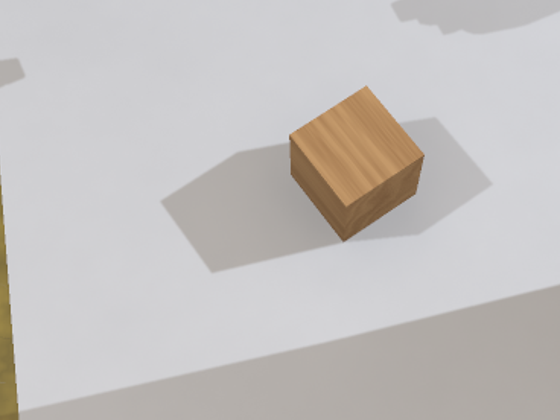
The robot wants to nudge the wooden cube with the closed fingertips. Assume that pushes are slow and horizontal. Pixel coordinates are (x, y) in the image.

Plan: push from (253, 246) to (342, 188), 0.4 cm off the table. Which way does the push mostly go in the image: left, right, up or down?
right

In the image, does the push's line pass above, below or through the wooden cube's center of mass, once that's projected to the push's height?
Through it

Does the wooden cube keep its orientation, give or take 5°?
Yes
